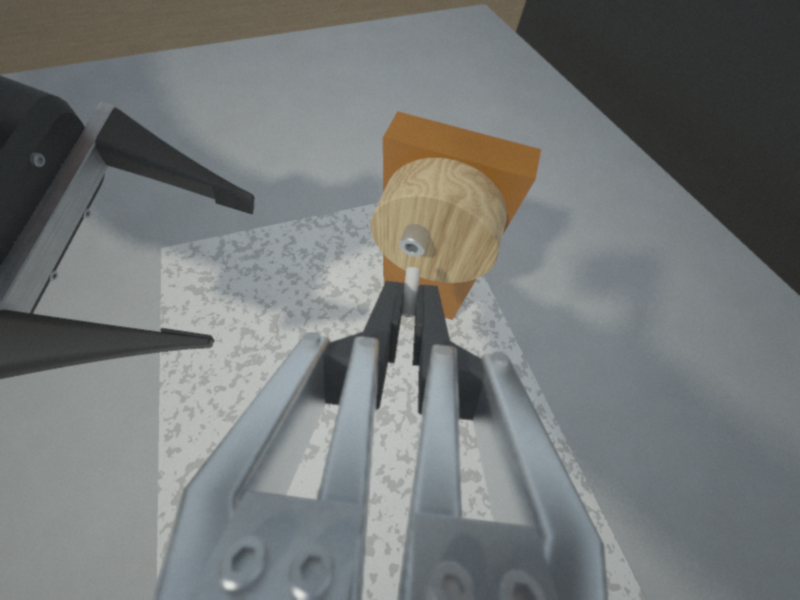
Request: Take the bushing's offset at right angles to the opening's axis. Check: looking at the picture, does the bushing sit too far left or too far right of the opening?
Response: Too far right
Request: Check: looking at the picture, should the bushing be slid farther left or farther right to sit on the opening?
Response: Farther left
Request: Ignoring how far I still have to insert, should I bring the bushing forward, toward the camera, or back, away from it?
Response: I should bring it forward.
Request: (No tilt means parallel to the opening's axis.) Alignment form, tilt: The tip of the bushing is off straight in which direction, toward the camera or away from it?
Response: The tip is off straight by 8° toward the camera.
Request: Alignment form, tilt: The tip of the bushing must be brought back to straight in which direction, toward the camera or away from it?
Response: The tip must be brought back 8° away from the camera.
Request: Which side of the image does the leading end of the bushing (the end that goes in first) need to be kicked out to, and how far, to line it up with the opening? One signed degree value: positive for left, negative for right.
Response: -14°
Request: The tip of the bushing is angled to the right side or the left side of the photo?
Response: It is angled to the left side.
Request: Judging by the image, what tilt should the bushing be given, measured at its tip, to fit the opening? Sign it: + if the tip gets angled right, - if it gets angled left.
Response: 14°
